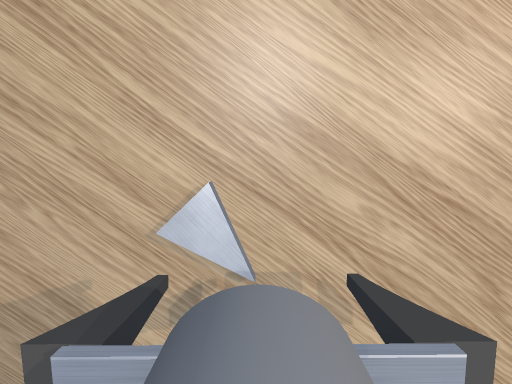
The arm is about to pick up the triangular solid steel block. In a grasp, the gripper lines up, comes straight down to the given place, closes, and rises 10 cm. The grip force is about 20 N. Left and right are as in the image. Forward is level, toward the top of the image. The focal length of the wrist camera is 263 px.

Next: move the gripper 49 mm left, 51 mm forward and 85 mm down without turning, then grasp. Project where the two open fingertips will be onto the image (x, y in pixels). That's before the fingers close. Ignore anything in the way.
(142, 181) and (259, 180)

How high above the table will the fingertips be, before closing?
15 mm

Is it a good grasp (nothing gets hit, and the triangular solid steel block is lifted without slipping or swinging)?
No
